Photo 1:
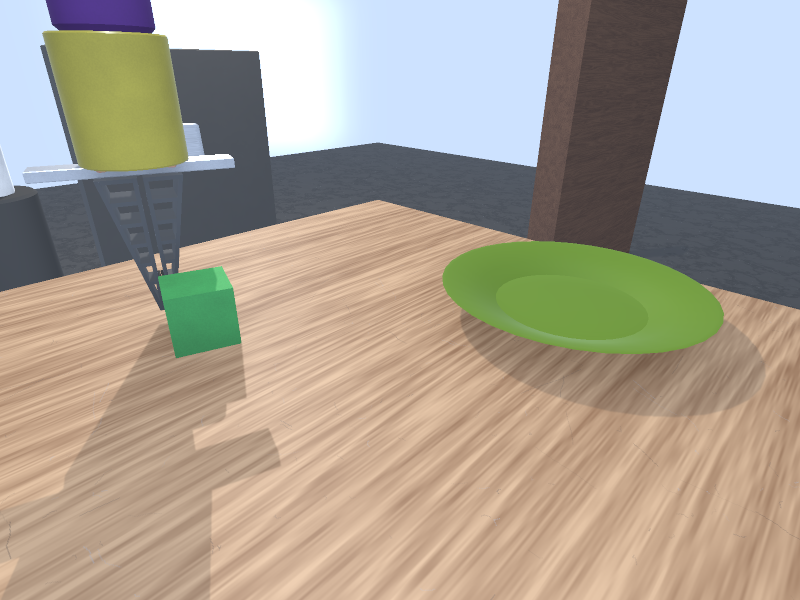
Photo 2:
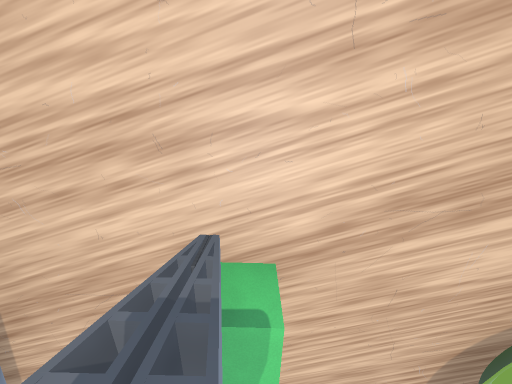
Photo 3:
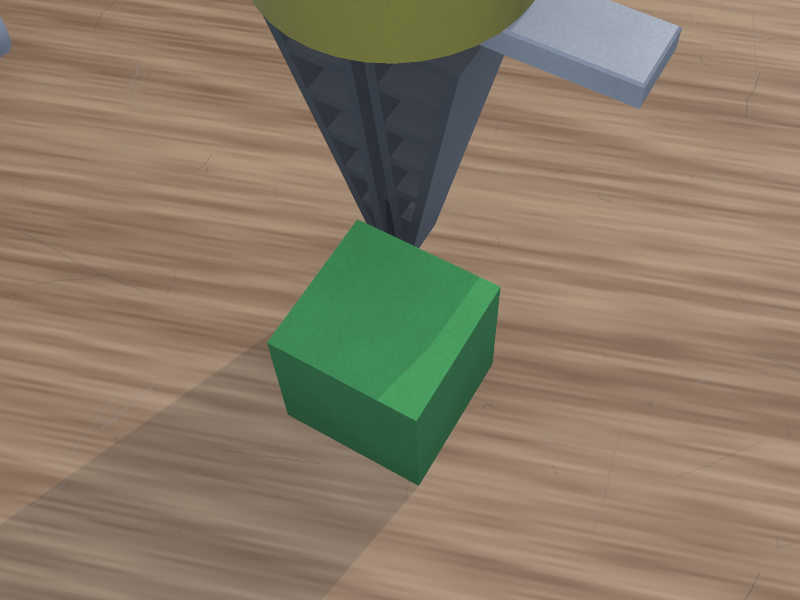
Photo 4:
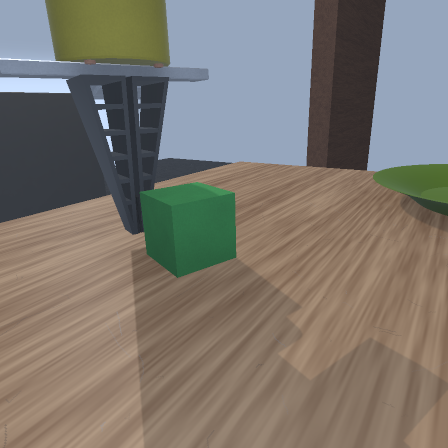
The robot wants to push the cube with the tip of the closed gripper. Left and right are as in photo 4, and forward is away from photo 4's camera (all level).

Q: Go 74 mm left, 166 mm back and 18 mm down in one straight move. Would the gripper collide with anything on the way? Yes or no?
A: Yes
